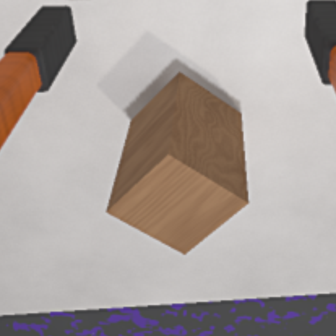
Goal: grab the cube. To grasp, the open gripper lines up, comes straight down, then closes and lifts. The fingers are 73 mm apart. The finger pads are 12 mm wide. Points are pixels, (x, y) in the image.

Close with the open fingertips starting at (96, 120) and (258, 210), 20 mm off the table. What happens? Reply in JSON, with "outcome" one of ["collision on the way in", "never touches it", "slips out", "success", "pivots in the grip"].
{"outcome": "success"}
